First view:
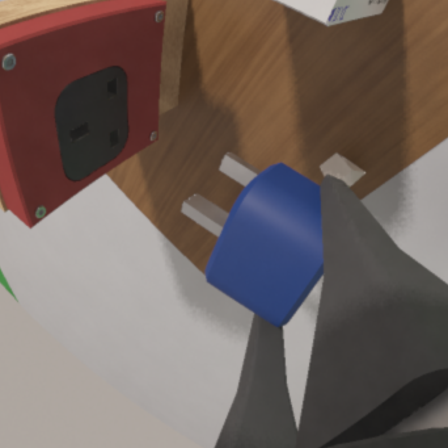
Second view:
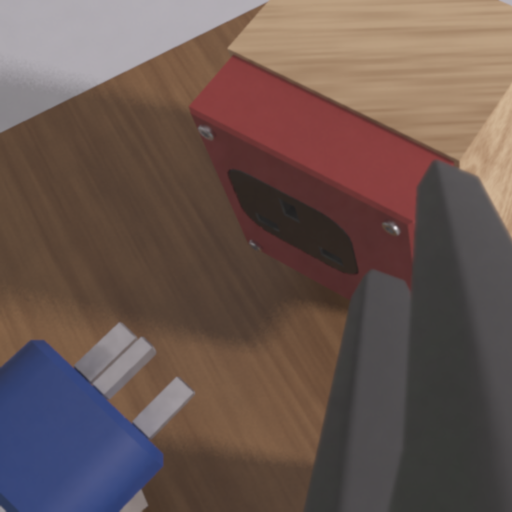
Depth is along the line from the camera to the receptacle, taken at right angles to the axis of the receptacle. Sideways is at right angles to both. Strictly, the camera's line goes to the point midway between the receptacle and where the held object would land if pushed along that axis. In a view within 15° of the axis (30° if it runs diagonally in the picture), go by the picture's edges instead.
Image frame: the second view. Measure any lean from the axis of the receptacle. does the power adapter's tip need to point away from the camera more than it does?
yes
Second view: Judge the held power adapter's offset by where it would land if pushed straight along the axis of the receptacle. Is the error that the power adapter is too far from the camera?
Yes
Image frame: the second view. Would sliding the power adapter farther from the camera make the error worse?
Yes
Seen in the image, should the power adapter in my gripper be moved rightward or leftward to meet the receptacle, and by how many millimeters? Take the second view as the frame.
Rightward, 9.5 mm
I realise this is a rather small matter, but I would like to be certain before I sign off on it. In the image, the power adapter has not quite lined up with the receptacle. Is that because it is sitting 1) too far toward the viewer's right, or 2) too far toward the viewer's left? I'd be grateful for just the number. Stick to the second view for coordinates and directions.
2
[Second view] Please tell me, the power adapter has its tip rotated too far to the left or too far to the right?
Too far to the right.
